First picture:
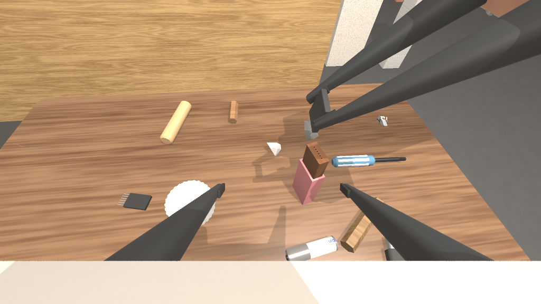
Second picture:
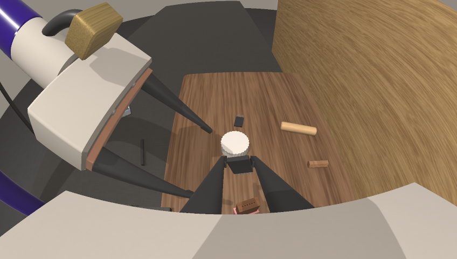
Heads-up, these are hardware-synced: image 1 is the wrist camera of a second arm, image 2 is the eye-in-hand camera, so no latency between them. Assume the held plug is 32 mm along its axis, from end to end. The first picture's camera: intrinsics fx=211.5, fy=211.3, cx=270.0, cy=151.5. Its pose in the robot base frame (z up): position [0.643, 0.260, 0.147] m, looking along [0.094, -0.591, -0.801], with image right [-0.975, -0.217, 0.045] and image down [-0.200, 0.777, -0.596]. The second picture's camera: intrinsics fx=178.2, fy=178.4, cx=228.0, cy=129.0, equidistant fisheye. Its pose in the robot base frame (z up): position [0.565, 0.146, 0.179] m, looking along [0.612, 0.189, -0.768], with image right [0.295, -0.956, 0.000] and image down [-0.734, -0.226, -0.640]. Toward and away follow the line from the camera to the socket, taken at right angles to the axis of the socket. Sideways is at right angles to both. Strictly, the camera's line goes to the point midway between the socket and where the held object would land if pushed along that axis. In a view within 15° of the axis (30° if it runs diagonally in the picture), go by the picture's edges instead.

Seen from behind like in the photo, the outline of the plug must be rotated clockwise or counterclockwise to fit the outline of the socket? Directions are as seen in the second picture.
counterclockwise

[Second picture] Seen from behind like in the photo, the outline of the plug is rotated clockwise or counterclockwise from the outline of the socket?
clockwise

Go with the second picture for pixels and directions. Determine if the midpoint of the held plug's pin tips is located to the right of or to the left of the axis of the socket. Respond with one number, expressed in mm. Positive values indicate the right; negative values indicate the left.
-10.6

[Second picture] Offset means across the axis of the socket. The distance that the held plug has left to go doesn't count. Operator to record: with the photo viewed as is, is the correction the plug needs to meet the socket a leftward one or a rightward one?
Rightward

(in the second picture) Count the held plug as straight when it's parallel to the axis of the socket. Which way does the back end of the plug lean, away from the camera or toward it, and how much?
Toward the camera, 7 degrees.

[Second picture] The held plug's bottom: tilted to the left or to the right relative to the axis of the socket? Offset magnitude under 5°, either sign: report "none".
right

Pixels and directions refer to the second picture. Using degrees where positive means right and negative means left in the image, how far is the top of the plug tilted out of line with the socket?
-13°

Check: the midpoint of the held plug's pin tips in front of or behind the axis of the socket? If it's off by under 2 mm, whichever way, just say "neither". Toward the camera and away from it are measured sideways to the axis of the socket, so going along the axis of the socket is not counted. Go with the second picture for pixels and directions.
behind

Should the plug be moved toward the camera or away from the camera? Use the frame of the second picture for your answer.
toward the camera
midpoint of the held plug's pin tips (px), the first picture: (309, 127)
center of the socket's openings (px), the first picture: (317, 152)
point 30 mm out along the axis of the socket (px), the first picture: (326, 129)
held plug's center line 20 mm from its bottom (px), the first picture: (319, 111)
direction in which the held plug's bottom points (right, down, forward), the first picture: [-0.12, 0.38, 0.92]
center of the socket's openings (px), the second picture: (248, 204)
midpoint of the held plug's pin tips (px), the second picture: (244, 174)
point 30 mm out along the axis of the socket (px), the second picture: (251, 195)
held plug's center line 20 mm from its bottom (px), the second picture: (240, 165)
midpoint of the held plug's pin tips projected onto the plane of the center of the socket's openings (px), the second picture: (241, 190)
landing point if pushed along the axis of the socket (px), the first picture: (300, 159)

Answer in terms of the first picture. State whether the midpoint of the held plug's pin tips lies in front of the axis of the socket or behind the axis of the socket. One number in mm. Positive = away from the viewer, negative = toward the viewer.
-12.6

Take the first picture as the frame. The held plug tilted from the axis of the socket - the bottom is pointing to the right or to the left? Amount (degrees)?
9° left
